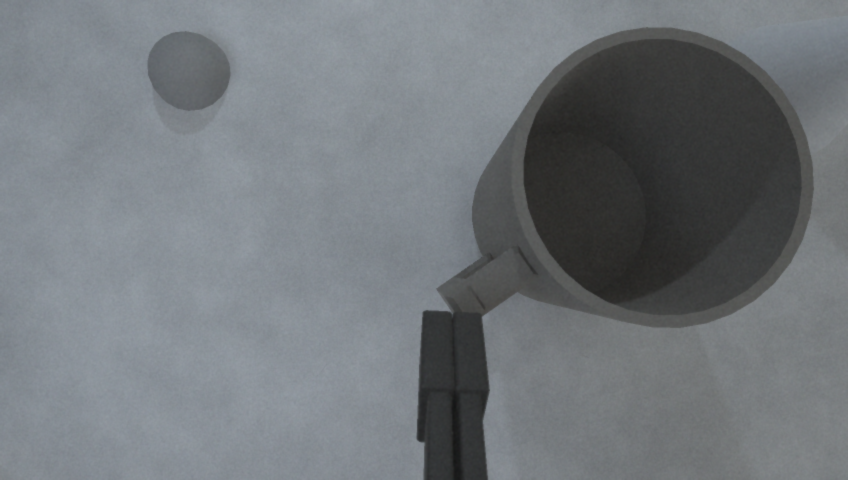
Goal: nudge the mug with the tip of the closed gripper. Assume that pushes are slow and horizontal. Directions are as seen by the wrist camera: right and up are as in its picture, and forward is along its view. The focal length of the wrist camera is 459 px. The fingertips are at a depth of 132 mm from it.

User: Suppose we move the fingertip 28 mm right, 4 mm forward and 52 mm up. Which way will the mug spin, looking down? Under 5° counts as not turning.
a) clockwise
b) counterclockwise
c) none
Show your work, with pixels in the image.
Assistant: The push goes from [448, 340] to [543, 163].
In the image, it goes mostly up.
The center of mass is at [579, 210]. Projected to the push's height, it's at [637, 188].
The push's line passes left of the center of mass.
Pushing up, left of the center of mass, turns it clockwise.
Answer: a

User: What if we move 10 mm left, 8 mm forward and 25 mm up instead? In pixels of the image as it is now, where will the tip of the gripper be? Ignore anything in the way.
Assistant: [415, 253]

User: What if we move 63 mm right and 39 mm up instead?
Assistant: [667, 206]

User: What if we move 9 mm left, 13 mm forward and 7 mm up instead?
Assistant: [418, 308]

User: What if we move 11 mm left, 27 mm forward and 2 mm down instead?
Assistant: [412, 329]
